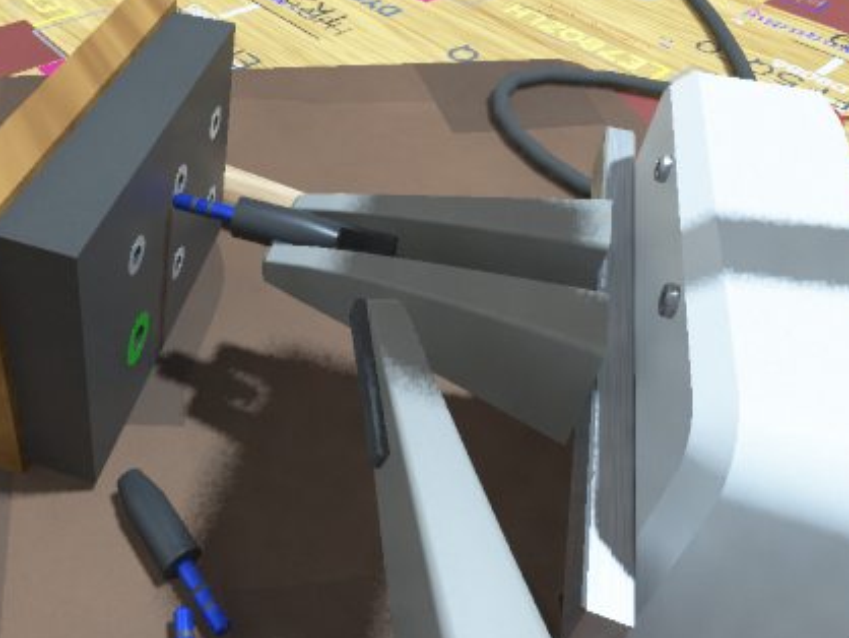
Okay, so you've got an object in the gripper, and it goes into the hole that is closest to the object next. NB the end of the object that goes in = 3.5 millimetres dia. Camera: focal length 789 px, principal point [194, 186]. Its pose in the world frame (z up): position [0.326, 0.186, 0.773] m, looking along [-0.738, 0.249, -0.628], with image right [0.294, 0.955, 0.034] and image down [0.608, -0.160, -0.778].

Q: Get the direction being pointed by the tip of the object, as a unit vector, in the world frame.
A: [-0.65, -0.76, -0.06]
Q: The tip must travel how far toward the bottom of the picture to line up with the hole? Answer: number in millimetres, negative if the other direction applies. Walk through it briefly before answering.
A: Tip at [175, 200], hole at [180, 181]
Gap along the axis ≈ 1.2 mm
Pushed straight in, it lands at [169, 198]
Its miss has a component of 18.9 px toward the bottom of the picture
Scale that way ≈ 4.72 px/mm
Offset = 18.9 / 4.72 = 4.0 mm
=> -4.0
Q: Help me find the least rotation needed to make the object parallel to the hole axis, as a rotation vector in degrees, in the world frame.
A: [-3, 2, 4]
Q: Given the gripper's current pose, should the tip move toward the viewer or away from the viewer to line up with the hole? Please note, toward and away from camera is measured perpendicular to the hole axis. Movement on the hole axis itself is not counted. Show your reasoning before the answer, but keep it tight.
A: Tip at [175, 200], hole at [180, 181]
Gap along the axis ≈ 1.2 mm
Pushed straight in, it lands at [169, 198]
Its miss has a component of 5.9 px toward the viewer
Scale that way ≈ 1.23 px/mm
Offset = 5.9 / 1.23 = 4.8 mm
=> away
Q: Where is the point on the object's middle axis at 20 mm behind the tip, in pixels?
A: [265, 223]
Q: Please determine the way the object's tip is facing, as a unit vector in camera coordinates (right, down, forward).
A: [-0.92, -0.23, 0.33]
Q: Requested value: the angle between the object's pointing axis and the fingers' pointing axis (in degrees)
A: 0
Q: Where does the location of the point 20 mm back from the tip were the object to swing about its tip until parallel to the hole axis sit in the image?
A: [267, 223]
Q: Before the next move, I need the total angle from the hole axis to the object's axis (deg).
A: 5
